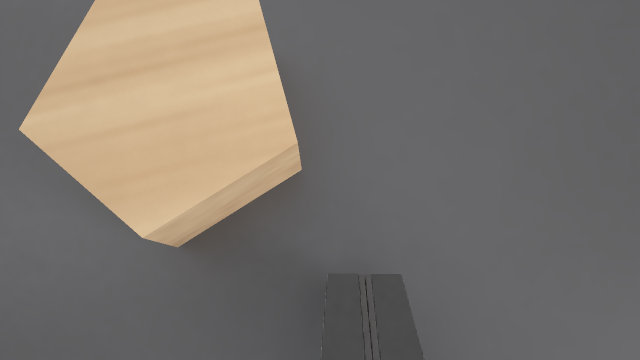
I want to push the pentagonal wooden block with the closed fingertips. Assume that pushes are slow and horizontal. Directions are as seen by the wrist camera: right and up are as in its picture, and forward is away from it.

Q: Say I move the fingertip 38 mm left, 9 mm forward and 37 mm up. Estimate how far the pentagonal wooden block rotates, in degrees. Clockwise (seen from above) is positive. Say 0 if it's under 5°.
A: 0
